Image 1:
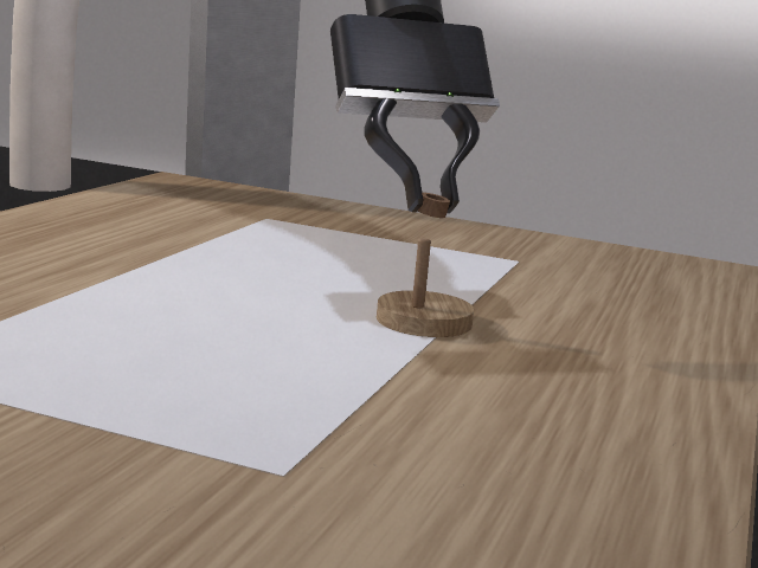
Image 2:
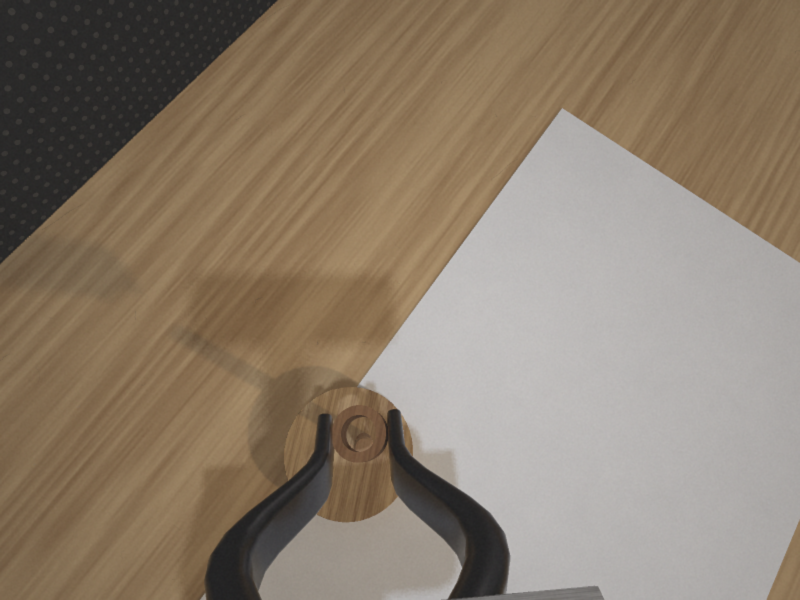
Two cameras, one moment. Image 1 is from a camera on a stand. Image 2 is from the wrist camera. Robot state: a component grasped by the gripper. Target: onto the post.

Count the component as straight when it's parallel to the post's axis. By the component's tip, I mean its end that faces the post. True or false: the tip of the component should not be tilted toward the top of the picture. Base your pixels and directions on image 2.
False

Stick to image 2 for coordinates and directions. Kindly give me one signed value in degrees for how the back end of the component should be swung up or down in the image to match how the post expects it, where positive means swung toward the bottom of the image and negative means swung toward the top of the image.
+4°

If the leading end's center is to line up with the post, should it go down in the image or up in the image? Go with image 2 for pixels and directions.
down

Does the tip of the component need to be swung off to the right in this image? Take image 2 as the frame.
No.

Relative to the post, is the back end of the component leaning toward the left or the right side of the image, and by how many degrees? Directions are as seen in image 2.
Toward the left side, 9 degrees

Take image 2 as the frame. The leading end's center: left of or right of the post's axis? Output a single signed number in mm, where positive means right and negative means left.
-0.4
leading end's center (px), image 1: (430, 213)
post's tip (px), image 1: (424, 239)
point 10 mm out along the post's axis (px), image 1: (426, 223)
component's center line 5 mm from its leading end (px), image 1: (433, 205)
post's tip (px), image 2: (363, 447)
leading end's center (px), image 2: (362, 434)
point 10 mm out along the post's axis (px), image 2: (363, 448)
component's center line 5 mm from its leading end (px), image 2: (360, 433)
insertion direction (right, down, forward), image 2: [-0.08, 0.25, 0.96]
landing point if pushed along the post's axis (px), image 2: (362, 432)
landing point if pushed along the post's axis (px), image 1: (428, 241)

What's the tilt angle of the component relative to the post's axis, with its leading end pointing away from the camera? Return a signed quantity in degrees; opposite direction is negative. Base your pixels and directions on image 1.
1
